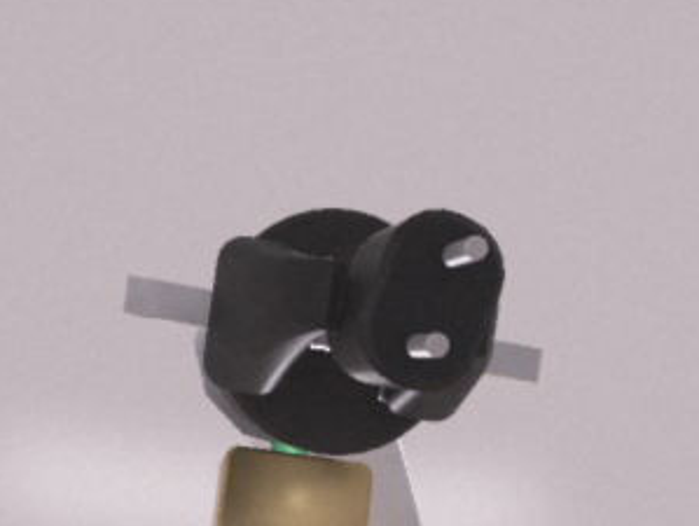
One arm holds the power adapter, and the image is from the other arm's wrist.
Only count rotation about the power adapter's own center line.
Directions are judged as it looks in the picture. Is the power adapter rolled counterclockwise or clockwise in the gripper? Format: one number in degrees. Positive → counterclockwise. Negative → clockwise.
-12.9
